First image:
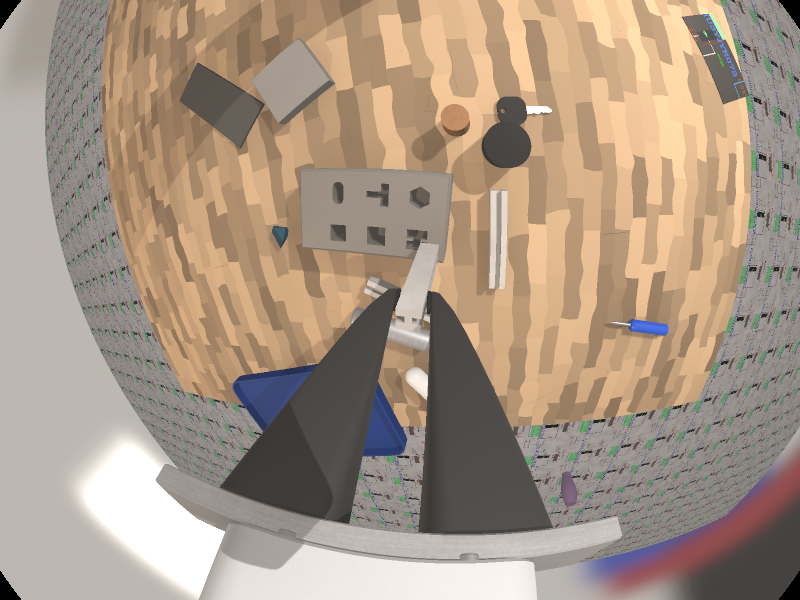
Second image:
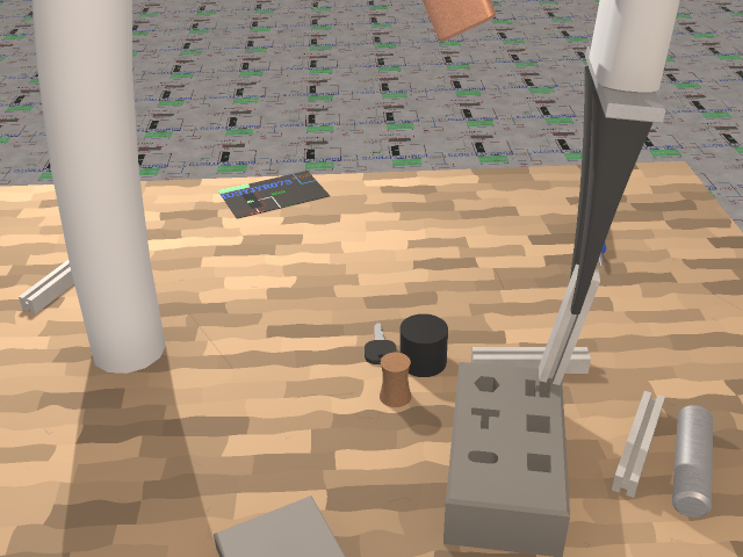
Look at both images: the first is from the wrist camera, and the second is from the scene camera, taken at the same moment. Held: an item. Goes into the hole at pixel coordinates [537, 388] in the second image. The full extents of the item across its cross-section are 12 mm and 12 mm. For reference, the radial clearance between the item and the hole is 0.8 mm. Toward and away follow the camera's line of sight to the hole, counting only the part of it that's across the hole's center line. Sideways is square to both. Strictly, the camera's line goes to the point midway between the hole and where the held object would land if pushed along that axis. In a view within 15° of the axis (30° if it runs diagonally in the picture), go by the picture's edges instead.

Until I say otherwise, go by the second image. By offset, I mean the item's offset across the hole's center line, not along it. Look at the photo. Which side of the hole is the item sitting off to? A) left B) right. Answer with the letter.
B
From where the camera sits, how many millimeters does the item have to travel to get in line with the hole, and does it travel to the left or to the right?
5.4 mm, to the left
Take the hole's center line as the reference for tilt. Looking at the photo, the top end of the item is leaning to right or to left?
right
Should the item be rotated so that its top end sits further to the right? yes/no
no
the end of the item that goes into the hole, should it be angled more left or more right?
right
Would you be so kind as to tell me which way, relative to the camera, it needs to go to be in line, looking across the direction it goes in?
Toward the camera
